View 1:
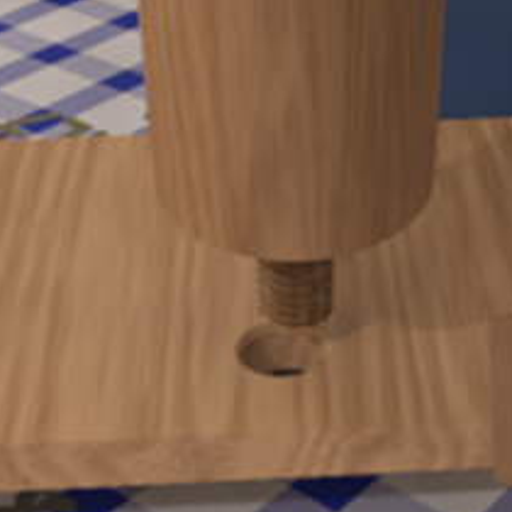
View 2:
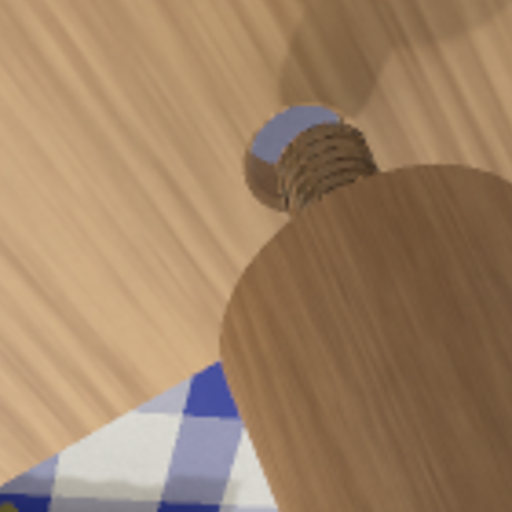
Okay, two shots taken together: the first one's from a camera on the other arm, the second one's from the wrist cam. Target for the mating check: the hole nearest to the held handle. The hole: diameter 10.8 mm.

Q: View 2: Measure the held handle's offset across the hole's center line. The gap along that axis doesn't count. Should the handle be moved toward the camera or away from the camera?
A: away from the camera
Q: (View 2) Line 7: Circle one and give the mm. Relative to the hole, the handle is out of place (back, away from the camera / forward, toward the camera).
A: Forward, toward the camera, 2.3 mm
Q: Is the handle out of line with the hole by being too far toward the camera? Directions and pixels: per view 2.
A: Yes
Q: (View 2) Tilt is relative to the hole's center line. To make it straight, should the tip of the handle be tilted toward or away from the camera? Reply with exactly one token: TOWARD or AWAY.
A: AWAY
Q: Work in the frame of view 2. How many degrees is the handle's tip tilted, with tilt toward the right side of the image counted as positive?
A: -3°
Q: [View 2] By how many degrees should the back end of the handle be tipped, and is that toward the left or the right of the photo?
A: 3°, toward the left.
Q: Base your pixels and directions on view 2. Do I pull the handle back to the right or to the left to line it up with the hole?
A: left
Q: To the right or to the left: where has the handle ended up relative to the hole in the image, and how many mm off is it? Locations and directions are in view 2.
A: To the right, 1.6 mm
